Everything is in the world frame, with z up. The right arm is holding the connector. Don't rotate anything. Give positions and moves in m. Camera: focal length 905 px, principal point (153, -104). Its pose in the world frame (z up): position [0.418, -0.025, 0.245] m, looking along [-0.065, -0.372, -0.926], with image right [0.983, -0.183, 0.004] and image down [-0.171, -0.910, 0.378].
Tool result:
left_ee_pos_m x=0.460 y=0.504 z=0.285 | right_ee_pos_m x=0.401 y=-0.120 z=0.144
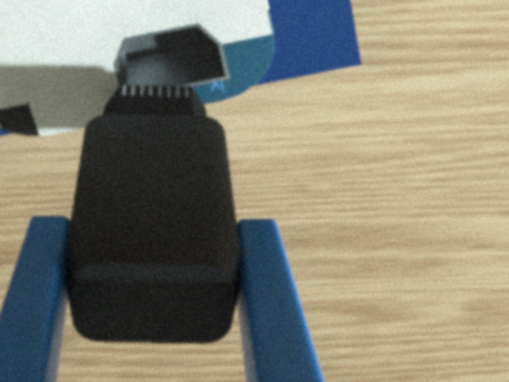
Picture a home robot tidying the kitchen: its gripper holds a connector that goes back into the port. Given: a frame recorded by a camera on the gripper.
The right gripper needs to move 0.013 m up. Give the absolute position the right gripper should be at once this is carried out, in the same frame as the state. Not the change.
x=0.401 y=-0.120 z=0.157

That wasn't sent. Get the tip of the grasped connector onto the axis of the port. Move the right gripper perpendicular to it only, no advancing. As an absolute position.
x=0.405 y=-0.113 z=0.144
